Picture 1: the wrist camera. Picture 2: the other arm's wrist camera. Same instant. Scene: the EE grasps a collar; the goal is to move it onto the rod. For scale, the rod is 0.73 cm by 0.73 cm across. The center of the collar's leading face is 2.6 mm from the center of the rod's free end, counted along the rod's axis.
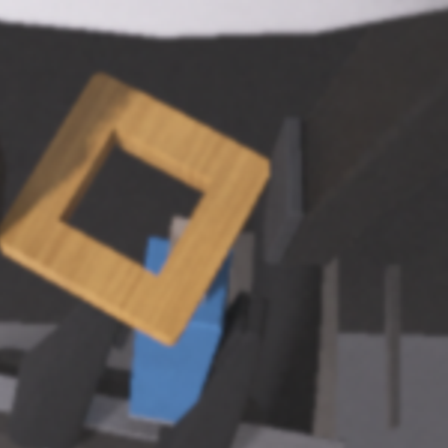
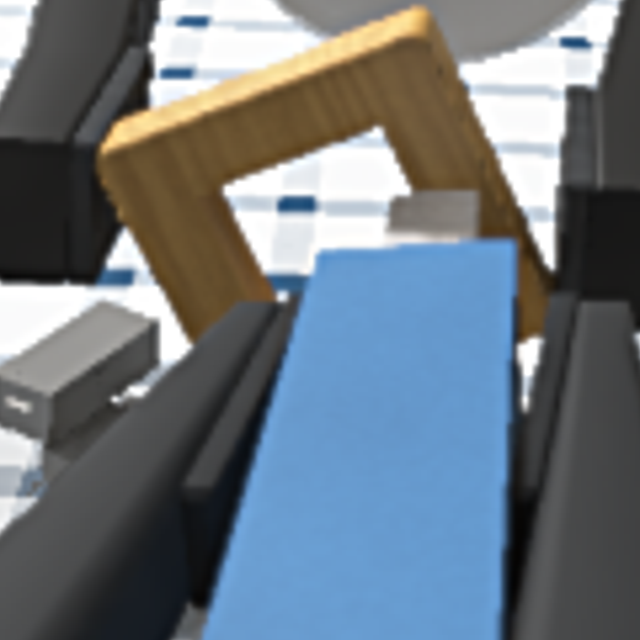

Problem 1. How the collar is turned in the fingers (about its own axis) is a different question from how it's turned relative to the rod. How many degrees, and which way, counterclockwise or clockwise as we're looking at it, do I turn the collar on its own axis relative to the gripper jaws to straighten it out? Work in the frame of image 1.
28 degrees counterclockwise

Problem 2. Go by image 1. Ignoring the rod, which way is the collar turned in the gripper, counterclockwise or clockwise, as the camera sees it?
It's turned clockwise in the gripper.

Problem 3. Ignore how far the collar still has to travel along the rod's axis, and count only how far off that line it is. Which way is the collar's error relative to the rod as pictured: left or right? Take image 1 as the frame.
Left

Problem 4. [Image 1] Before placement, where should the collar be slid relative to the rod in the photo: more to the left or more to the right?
It should be slid more to the right.

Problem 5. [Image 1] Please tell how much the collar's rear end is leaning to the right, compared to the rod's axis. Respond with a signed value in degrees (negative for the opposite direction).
0

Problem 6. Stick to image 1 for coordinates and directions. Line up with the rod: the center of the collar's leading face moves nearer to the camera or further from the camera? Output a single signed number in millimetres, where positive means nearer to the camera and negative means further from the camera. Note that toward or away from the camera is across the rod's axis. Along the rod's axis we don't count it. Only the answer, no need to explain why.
2.5

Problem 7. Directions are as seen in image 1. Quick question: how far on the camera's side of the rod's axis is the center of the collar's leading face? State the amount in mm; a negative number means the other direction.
-2.5

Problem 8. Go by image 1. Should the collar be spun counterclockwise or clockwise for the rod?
Counterclockwise

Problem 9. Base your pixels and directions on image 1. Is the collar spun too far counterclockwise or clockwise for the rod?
Clockwise
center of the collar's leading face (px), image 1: x=135, y=214
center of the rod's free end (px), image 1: x=193, y=242
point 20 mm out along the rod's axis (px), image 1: x=202, y=193
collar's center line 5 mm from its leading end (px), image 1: x=135, y=203
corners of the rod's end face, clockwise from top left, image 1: x=173, y=217, x=219, y=224, x=213, y=268, x=166, y=260
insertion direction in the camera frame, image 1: [0.10, 0.31, 0.95]
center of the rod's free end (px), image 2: x=437, y=230
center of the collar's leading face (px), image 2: x=329, y=246
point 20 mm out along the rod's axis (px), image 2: x=449, y=149
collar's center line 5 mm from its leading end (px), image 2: x=335, y=220
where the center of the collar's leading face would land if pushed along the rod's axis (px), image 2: x=325, y=258
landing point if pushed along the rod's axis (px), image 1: x=134, y=220

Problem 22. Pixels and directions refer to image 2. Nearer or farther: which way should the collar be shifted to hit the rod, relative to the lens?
Nearer

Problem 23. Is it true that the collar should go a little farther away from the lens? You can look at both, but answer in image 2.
No
